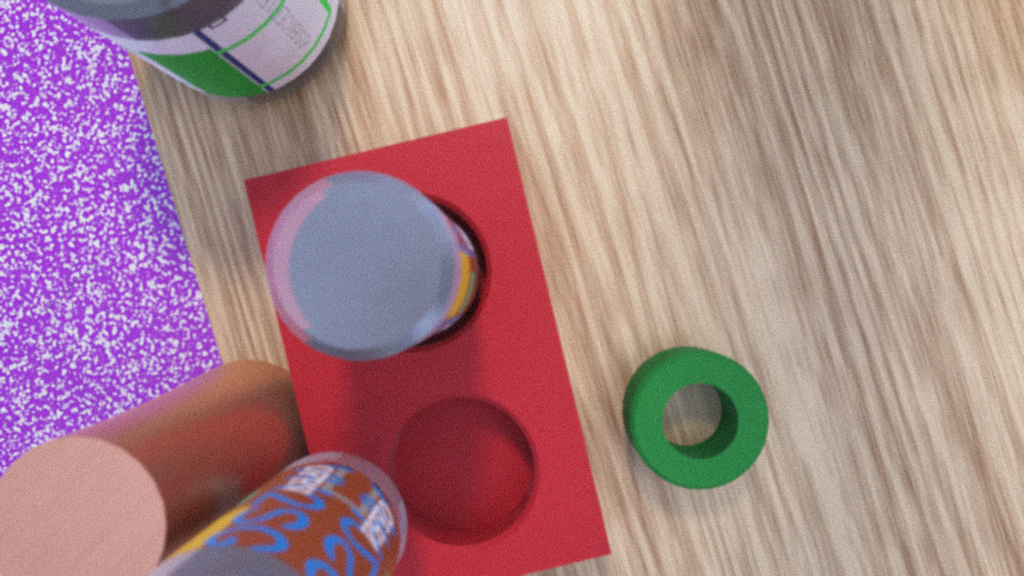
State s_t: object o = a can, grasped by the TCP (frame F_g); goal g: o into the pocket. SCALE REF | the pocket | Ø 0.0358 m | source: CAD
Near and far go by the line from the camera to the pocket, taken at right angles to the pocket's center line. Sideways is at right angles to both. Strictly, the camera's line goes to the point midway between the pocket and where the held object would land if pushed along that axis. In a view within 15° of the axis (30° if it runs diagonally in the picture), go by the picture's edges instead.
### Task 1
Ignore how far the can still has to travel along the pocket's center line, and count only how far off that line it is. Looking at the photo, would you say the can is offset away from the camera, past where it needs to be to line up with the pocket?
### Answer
Yes
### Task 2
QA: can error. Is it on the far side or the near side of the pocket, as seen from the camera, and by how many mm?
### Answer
Far side, 17.0 mm
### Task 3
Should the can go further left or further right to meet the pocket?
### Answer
right
